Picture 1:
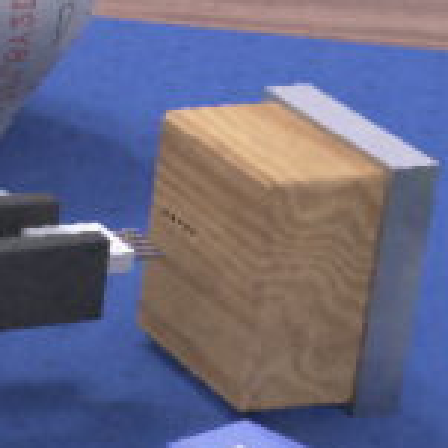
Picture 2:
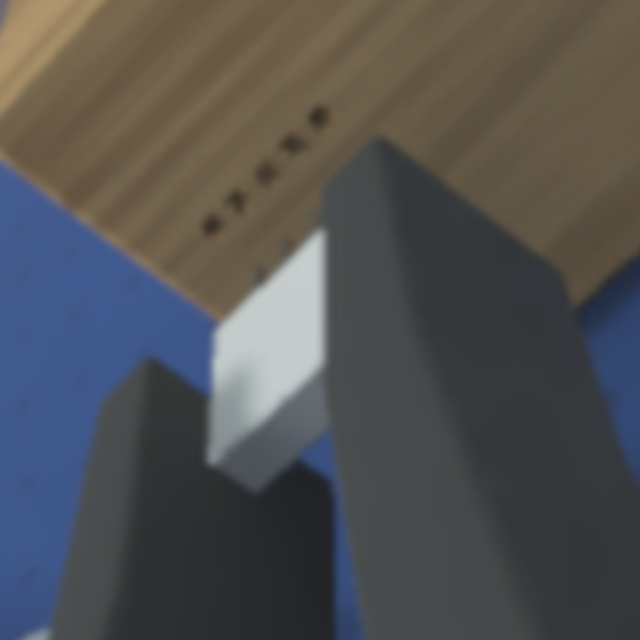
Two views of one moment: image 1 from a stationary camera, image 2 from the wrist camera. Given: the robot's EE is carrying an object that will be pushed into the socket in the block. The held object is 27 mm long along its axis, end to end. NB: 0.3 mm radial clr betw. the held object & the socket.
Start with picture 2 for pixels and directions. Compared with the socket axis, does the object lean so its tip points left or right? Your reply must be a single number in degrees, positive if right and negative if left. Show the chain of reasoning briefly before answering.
Tip at [314, 215]
20 mm back along its center line: [317, 350]
If it were straight, that would be at [315, 349]
The difference has a component of 1.4 px right
At about 13.82 px/mm, that's 1.4 / 13.82 = 0.1 mm
Its tail end leans asin(0.1 / 20) = 0° that way
Final answer: 0
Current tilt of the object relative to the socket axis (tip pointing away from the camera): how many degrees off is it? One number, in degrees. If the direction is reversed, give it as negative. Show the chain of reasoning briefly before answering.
Tip at [314, 215]
20 mm back along its center line: [317, 350]
If it were straight, that would be at [315, 349]
The difference has a component of 1.4 px away from the camera
At about 11.32 px/mm, that's 1.4 / 11.32 = 0.1 mm
Its tail end leans asin(0.1 / 20) = 0° that way
Final answer: 0
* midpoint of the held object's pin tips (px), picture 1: [152, 243]
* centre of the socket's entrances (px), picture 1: [179, 223]
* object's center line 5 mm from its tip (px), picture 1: [131, 245]
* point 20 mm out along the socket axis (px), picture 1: [95, 230]
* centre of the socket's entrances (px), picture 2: [266, 174]
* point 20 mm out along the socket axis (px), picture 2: [262, 298]
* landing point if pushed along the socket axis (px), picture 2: [314, 172]
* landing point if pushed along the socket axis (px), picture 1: [183, 240]
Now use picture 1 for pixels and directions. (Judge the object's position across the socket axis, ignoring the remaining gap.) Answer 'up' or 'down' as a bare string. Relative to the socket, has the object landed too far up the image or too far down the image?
down
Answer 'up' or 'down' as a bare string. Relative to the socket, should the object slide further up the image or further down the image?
up
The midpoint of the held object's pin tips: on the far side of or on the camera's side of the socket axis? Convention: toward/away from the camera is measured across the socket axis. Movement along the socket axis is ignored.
camera's side
